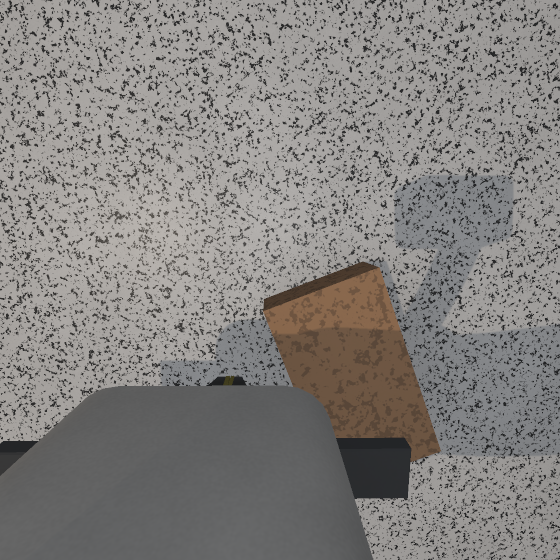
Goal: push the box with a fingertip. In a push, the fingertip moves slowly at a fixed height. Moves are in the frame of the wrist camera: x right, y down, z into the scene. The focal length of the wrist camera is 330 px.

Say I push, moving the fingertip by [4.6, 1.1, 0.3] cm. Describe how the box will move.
It slides, and turns counterclockwise by about 20° (seen from above).

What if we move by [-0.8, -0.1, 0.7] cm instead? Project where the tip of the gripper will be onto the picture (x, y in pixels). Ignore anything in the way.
[215, 374]
